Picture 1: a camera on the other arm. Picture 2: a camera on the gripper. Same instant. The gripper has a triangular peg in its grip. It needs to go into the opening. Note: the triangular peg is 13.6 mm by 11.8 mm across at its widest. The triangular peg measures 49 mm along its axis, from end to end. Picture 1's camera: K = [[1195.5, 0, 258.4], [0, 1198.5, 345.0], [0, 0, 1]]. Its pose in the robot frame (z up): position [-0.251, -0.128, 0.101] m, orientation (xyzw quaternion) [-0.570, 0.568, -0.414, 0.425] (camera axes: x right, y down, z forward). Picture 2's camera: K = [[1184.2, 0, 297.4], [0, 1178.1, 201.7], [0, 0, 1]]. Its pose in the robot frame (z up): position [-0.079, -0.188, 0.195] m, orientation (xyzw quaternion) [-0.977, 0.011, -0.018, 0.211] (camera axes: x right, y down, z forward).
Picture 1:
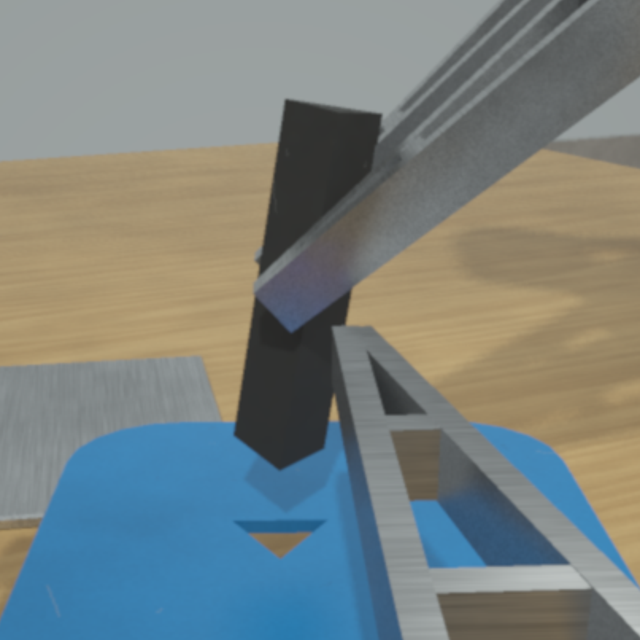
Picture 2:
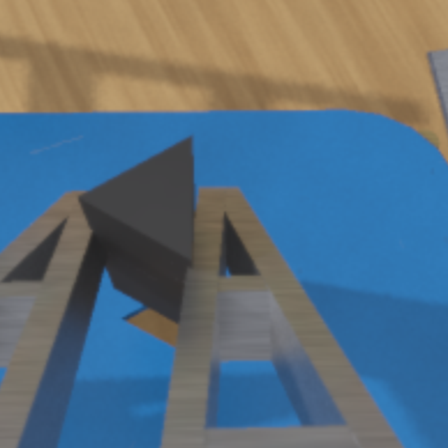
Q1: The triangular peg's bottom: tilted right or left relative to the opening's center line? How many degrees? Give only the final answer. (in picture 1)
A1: Left, 9 deg
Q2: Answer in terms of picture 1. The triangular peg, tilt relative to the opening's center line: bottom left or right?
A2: Left
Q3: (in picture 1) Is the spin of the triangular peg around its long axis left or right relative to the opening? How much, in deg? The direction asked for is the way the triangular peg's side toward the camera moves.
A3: 0 deg
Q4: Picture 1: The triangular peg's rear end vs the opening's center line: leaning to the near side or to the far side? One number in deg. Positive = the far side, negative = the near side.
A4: +2
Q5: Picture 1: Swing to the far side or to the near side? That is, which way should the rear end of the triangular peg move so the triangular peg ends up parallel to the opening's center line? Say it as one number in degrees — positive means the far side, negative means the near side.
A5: -2
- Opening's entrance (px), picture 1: (280, 532)
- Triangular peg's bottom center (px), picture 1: (279, 451)
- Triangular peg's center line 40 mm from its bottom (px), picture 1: (324, 176)
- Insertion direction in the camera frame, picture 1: [0.01, 0.96, 0.30]
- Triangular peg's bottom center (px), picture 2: (169, 288)
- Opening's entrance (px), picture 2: (175, 317)
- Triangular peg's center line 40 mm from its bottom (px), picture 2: (157, 218)
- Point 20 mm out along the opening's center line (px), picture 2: (166, 270)
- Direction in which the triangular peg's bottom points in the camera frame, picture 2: [-0.07, 0.26, 0.96]
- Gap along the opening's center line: 13.0 mm
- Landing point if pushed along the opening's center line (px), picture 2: (174, 317)
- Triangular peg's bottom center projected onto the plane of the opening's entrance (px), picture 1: (279, 533)
